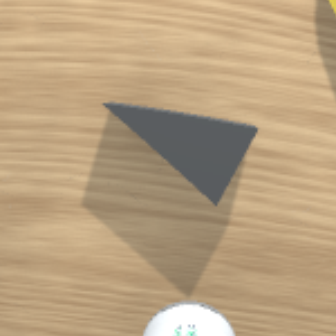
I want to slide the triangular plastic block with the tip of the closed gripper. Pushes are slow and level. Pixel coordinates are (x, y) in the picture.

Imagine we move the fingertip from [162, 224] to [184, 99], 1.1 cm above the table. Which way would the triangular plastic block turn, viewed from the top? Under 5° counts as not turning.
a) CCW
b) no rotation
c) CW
c
